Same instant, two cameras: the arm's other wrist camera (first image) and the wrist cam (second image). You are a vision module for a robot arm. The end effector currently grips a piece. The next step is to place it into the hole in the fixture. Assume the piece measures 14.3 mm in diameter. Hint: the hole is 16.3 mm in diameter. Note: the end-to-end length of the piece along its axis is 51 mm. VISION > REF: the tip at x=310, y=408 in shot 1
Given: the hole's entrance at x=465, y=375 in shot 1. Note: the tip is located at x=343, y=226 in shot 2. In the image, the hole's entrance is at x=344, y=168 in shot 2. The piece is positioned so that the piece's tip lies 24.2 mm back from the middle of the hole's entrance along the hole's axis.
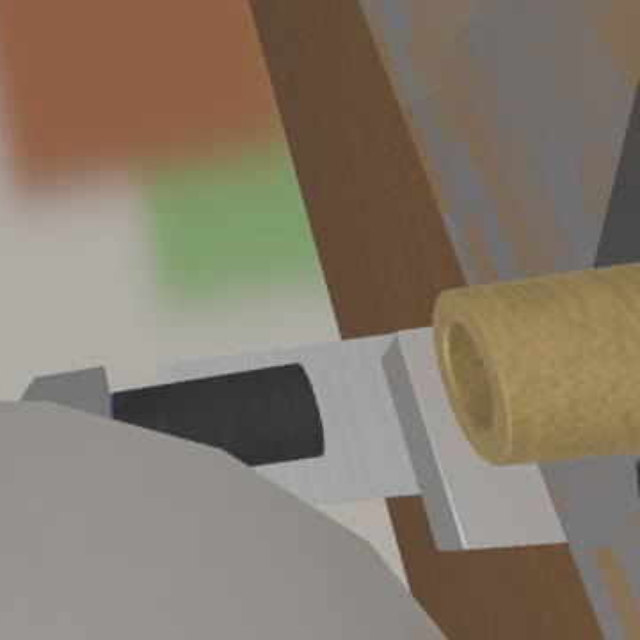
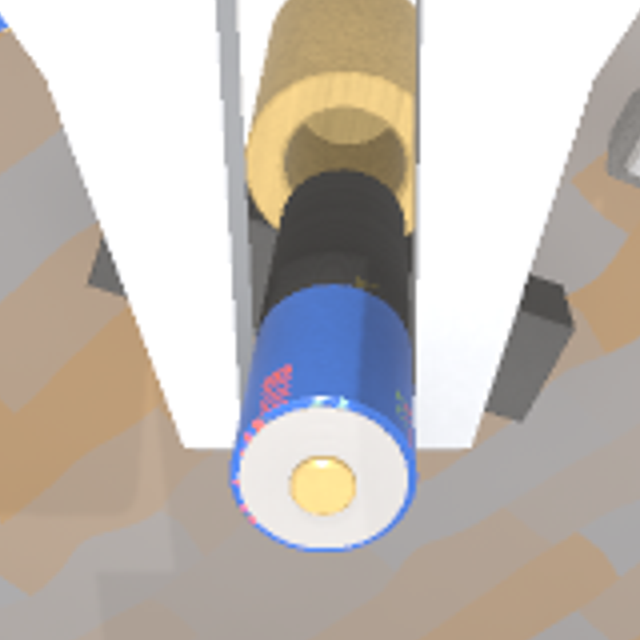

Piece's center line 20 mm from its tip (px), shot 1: x=184, y=427
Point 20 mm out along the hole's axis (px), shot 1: x=332, y=391
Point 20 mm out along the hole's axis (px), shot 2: x=342, y=238
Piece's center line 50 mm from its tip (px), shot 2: x=323, y=480
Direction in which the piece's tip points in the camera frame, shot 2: [-0.01, -0.43, 0.90]
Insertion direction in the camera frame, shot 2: [-0.03, -0.50, 0.86]
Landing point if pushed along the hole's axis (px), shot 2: x=345, y=141
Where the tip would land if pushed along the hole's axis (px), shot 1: x=477, y=388
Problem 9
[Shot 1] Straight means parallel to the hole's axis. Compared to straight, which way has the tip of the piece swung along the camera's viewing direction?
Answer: Away from the camera
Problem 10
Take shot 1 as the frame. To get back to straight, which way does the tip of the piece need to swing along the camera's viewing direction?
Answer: Toward the camera
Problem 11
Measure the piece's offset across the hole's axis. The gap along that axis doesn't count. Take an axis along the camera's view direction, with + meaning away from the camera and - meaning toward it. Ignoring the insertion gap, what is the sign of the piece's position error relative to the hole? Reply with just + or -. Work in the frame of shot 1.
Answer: -
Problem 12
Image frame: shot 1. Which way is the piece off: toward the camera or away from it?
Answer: Toward the camera, 3.2 mm.
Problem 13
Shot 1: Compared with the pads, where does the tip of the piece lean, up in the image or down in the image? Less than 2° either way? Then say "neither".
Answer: neither
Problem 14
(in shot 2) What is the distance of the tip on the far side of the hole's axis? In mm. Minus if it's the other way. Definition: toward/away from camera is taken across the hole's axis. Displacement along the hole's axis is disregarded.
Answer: -3.9
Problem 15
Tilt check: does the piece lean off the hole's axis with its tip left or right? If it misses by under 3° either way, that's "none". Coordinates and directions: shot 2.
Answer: none
